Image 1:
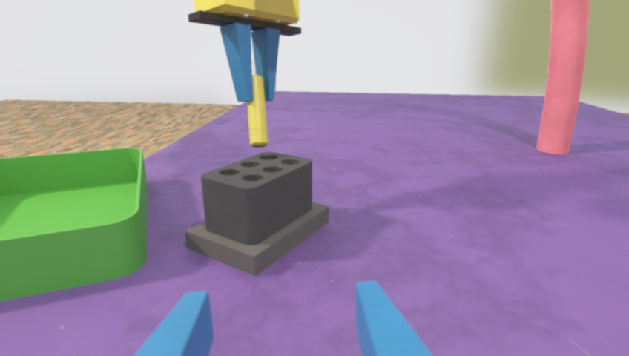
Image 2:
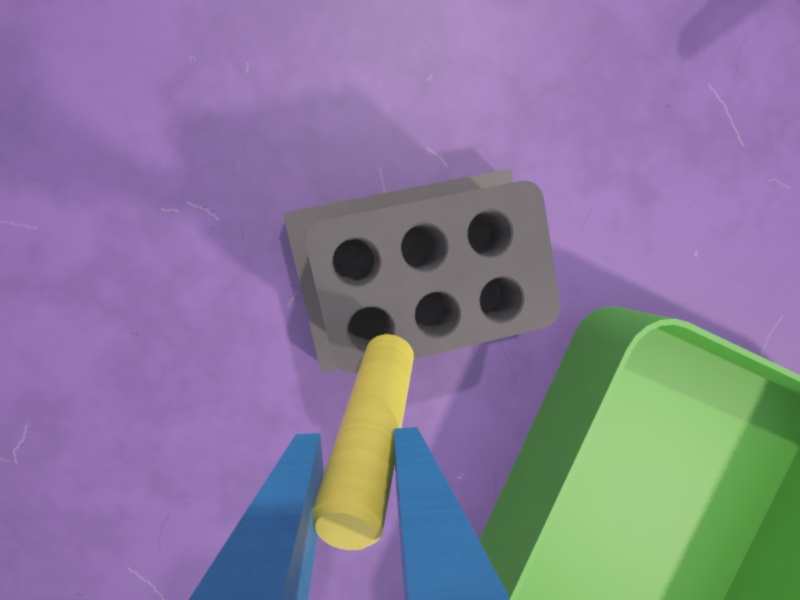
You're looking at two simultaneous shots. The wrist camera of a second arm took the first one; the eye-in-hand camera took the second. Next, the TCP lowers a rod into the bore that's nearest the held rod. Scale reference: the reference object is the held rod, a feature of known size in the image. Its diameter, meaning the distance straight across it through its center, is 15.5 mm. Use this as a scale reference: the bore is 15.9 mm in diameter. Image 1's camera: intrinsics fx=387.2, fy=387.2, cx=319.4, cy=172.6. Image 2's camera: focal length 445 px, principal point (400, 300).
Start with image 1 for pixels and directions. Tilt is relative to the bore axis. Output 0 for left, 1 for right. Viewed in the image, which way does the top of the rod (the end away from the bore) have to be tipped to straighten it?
1
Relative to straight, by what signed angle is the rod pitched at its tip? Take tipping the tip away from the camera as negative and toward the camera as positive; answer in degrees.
+28°
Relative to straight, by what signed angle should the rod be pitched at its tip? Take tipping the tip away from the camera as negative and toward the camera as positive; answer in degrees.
-28°
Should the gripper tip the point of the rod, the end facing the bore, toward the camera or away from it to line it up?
Away from it
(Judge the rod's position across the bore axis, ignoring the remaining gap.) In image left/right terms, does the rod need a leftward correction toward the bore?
No
